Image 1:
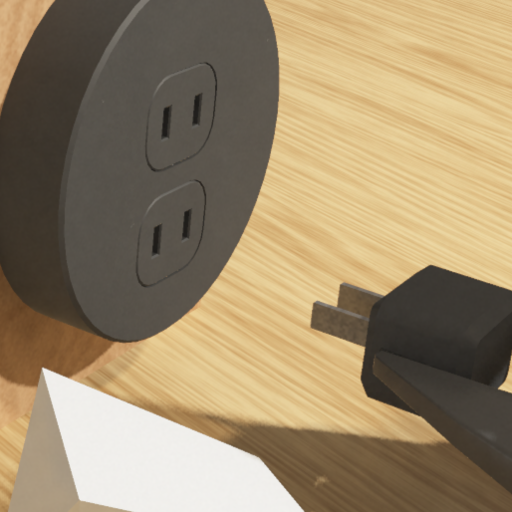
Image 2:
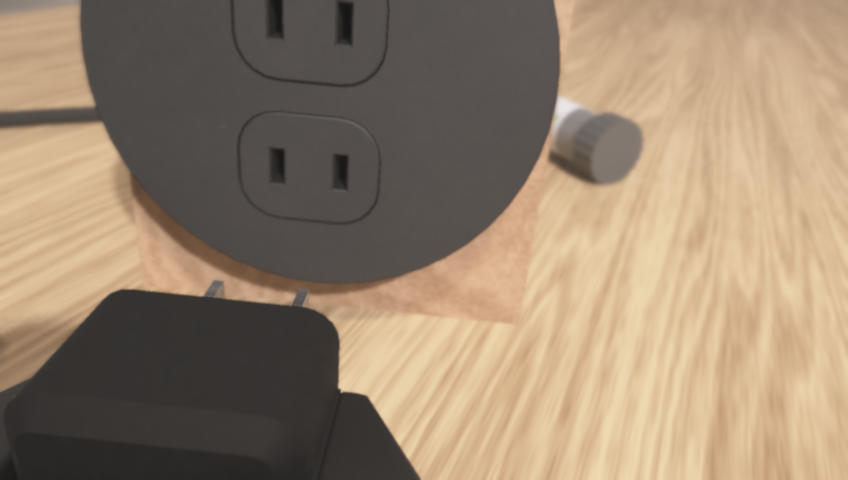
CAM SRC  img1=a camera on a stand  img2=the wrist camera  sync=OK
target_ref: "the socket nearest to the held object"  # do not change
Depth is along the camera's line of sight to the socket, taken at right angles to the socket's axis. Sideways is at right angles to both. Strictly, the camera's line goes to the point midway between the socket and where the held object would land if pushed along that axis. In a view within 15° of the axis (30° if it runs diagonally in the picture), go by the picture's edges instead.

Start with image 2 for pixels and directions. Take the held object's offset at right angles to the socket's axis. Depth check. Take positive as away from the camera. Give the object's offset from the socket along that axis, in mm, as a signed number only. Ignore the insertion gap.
+4
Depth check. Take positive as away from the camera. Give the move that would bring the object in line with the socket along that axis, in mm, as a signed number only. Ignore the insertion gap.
-4
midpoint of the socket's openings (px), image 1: (172, 233)
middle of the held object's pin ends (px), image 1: (325, 304)
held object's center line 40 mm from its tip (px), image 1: (491, 361)
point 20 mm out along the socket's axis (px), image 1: (244, 258)
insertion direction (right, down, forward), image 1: [-0.84, -0.28, 0.46]
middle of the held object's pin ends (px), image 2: (262, 301)
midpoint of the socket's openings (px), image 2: (308, 170)
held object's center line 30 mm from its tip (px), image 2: (189, 442)
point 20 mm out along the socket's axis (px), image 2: (284, 211)
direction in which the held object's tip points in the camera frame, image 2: [0.06, -0.45, 0.89]
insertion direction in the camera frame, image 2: [0.06, -0.45, 0.89]
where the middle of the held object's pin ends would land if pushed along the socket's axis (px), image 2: (317, 195)
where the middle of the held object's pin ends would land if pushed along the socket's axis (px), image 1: (174, 252)
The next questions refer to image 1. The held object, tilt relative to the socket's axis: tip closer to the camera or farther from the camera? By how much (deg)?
0°
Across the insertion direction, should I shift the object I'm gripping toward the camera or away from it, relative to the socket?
I should shift it toward the camera.
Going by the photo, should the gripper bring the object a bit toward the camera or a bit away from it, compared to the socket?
A bit toward the camera, 4 mm.
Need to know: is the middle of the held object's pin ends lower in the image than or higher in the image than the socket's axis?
lower
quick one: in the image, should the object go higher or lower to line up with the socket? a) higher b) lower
a
